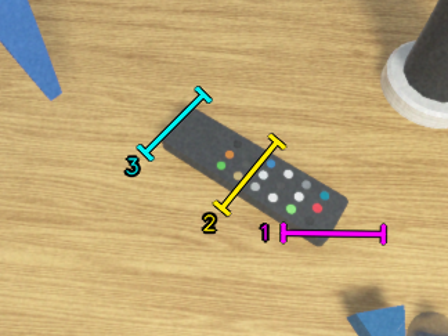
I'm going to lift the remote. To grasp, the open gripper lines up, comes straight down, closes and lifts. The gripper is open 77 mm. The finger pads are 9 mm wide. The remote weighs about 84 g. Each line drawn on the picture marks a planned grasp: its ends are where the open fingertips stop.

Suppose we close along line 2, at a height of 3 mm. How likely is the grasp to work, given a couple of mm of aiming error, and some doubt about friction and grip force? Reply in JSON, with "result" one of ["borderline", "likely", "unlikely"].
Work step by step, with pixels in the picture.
Open fingertips: [221, 208] and [277, 141]
Way in: clear.
The fingers overlap it by 13 mm from their tips.
Width at the pads: 41 mm
Once gripped, the pads press on it head-on.
Weight: about 84 g
Center of mass: [249, 171], 0 mm horizontally from the middle of where it's gripped
The pads can hold that.
Answer: {"result": "likely"}
